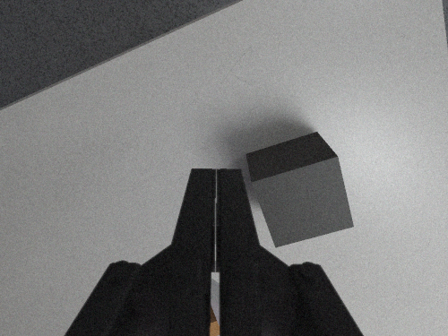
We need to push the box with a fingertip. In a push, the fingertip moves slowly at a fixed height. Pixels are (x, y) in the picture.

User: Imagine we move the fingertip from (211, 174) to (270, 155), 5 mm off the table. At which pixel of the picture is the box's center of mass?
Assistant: (296, 188)

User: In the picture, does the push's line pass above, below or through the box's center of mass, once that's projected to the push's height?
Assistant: Above it

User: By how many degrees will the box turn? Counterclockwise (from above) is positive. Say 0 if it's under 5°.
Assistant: -38
